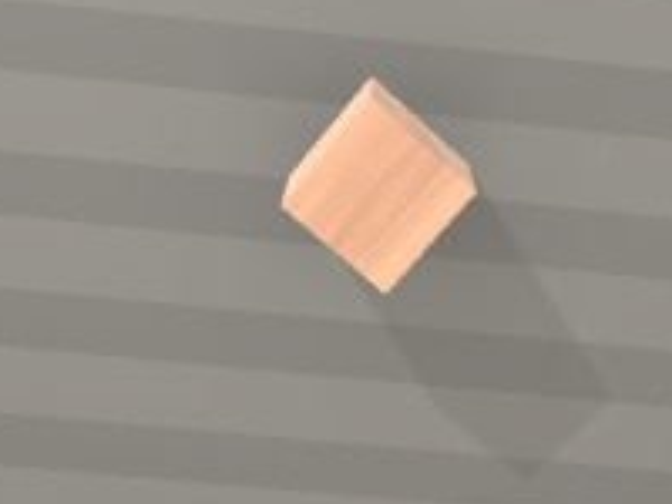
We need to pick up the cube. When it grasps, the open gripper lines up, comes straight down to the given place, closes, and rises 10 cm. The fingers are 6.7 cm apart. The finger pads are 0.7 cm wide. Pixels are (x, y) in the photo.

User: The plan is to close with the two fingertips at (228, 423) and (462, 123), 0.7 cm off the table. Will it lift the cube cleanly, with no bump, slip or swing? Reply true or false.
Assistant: true
